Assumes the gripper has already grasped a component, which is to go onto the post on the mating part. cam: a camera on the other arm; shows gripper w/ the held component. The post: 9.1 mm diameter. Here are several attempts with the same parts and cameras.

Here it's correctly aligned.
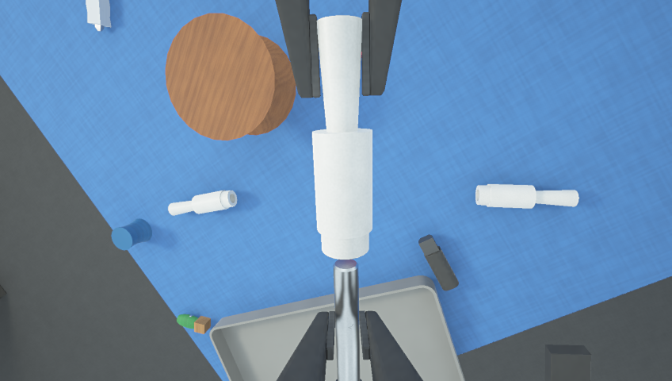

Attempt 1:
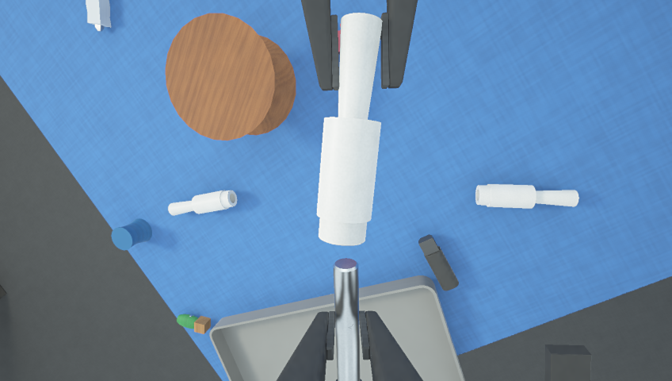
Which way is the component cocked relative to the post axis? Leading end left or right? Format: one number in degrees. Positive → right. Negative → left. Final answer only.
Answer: -7
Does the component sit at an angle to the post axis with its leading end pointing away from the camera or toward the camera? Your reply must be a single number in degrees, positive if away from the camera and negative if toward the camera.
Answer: -8
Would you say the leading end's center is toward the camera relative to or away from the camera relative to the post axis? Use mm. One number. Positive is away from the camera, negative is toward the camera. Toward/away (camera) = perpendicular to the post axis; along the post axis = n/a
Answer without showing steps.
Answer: 1.4
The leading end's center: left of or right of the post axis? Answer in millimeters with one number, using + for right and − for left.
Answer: -1.1
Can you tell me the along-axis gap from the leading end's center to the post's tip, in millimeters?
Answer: 9.1 mm
